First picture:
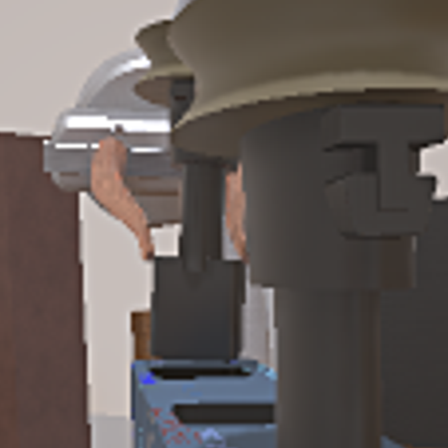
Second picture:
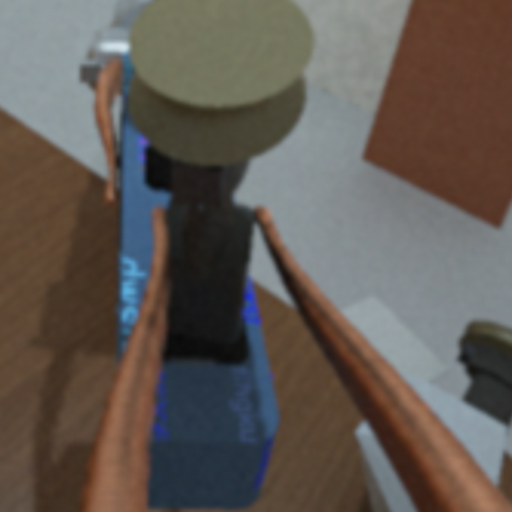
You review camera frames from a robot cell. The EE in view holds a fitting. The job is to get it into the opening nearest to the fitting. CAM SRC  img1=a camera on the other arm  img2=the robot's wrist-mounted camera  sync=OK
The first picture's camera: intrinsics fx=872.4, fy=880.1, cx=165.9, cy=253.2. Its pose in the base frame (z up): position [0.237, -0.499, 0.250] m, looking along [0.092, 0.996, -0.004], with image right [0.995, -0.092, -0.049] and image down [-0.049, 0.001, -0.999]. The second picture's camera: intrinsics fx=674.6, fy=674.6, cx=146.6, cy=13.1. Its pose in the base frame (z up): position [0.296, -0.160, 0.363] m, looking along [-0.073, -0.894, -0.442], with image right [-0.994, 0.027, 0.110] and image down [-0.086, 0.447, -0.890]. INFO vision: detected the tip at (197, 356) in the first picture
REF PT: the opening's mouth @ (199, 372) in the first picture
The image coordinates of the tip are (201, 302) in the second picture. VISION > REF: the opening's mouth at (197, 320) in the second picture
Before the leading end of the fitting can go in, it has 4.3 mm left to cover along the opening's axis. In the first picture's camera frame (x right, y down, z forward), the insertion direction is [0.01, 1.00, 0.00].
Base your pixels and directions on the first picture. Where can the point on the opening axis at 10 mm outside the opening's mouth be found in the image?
(198, 332)

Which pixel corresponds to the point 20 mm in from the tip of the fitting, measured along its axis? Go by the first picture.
(200, 276)

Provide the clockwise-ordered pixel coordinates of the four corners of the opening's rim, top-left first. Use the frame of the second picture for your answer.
(147, 279), (238, 282), (253, 365), (150, 363)

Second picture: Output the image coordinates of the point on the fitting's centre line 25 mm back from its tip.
(207, 227)

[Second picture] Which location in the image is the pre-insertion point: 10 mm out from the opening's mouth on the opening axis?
(201, 292)

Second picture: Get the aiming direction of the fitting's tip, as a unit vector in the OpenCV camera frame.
[-0.02, 0.90, 0.44]

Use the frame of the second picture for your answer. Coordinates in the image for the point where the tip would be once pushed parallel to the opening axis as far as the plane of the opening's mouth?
(199, 314)

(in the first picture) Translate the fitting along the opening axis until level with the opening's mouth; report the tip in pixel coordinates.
(197, 373)

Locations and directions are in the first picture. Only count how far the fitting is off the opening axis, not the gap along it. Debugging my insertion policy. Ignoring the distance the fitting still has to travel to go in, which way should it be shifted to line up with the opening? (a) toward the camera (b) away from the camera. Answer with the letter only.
b

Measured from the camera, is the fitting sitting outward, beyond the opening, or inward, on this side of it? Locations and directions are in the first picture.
Inward

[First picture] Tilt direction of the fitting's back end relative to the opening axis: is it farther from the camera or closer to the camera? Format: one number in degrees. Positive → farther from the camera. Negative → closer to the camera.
0

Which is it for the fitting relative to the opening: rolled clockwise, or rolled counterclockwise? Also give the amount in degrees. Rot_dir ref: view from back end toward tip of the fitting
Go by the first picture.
16° clockwise

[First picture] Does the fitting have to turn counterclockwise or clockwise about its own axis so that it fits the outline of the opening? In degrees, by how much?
16° counterclockwise

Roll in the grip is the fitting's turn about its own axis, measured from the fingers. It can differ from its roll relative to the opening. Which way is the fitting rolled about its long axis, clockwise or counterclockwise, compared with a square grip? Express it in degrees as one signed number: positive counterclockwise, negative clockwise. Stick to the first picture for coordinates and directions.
-16

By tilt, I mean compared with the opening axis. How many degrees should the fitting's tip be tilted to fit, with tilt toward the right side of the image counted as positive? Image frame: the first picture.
3°

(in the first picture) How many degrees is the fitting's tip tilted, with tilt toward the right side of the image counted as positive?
-3°

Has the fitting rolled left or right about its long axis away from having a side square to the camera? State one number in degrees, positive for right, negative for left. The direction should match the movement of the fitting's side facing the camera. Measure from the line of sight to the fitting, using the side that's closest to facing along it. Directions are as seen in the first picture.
-8

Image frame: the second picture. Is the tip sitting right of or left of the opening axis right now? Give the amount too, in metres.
0.0003 m right
